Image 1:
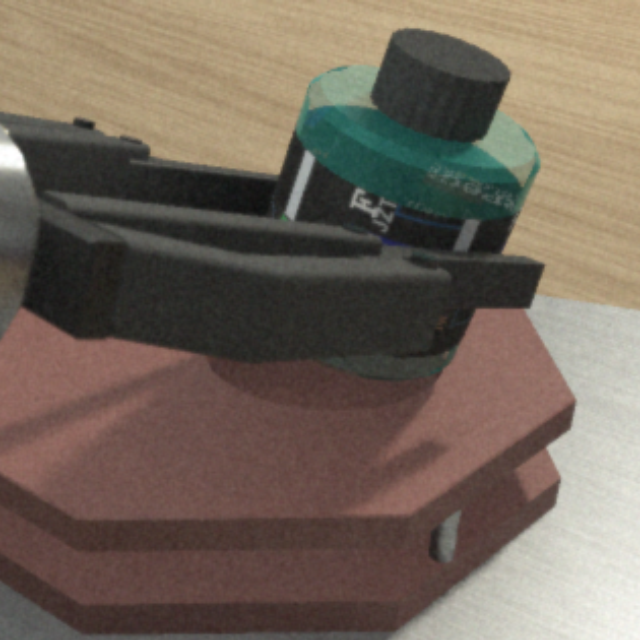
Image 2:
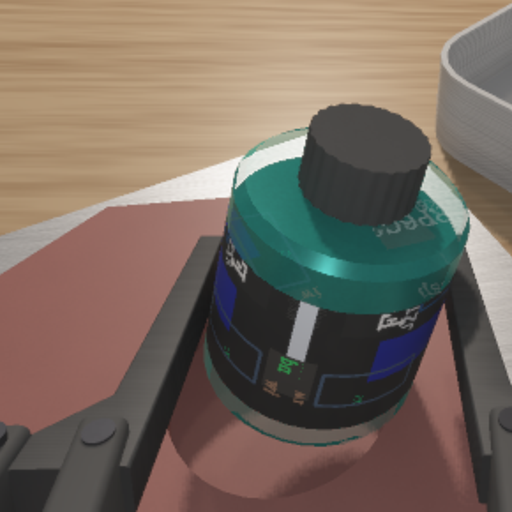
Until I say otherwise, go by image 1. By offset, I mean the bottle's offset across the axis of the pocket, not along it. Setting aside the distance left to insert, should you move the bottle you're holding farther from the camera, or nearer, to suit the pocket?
Farther
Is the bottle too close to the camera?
Yes.
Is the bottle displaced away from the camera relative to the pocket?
No
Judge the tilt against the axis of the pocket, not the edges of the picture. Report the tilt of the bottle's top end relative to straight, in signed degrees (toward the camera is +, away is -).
+3°
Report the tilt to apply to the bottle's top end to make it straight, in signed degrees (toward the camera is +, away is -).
-3°
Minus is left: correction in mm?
-4.7 mm
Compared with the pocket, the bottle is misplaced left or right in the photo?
Right
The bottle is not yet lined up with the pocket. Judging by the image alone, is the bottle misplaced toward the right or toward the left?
Toward the right
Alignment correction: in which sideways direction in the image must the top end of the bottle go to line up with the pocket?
Left
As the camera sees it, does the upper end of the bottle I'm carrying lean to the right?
Yes
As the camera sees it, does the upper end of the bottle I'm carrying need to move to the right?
No
